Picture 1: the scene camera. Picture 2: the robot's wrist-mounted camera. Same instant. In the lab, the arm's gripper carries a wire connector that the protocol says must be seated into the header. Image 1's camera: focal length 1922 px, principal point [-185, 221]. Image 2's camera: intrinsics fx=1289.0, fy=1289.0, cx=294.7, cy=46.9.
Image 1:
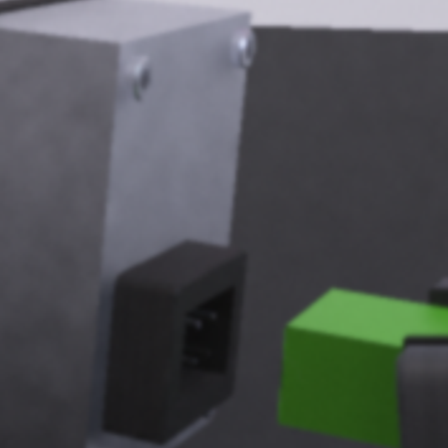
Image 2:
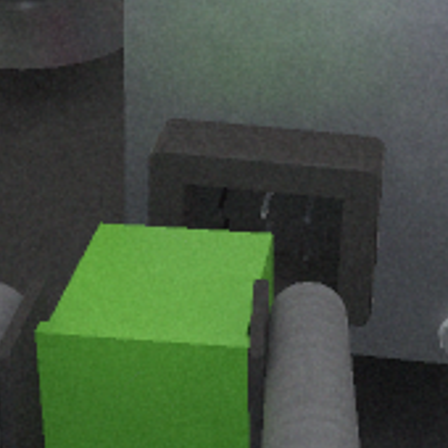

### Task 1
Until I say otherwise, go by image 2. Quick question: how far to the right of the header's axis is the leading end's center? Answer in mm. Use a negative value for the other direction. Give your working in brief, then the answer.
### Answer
Leading end at [187, 279], header at [260, 240]
Gap along the axis ≈ 16.9 mm
Pushed straight in, it lands at [212, 212]
Its miss has a component of 55.0 px to the left
Scale that way ≈ 7.43 px/mm
Offset = 55.0 / 7.43 = 7.4 mm
=> -7.4
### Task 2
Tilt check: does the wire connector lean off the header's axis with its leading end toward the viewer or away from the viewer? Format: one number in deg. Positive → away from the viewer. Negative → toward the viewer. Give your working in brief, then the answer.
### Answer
If it were straight, the wire connector would be seen about 34° from end-on
It's seen about 33° from end-on
Its tail end leans 34 - 33 = 1° toward the viewer, so its leading end points away from the viewer
=> 1
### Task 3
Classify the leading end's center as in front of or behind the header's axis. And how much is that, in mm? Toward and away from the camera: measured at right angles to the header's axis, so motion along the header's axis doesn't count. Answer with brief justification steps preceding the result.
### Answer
Image 2: leading end at [187, 279], header at [260, 240]
Image 1: leading end at [304, 354], header at [207, 345]
Let g be the gap along the axis, d the offset away from image 2's camera, and s the offset to the right in image 2
s ≈ -7.4 mm
In image 2 it looks 6.9 mm out along the axis: 0.52 g + 0.85 d + 0.03 s = 6.9
In image 1 it looks 13.7 mm out along the axis: 0.95 g + 0.02 d + 0.31 s = 13.7
Solving: g = 16.9 mm, d = -1.9 mm
=> In front, 1.9 mm
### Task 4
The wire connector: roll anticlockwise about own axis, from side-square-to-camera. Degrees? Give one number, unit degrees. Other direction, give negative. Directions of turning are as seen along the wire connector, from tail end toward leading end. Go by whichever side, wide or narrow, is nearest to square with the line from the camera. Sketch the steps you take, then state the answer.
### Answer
Across its leading end, its midline runs from [103, 274] to [273, 285]
Square to the camera, that would run from [107, 250] to [268, 308]
So it's rolled about 19° anticlockwise
=> 19
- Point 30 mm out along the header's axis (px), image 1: [404, 385]
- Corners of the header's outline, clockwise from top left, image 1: [186, 312], [236, 283], [226, 375], [176, 409]
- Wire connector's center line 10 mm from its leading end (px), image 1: [373, 367]
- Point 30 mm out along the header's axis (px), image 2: [223, 374]
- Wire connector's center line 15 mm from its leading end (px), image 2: [162, 350]
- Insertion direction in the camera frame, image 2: [0.12, -0.37, 0.92]
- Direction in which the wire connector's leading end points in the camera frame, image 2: [0.11, -0.36, 0.93]
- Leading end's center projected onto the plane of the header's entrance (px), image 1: [193, 332]
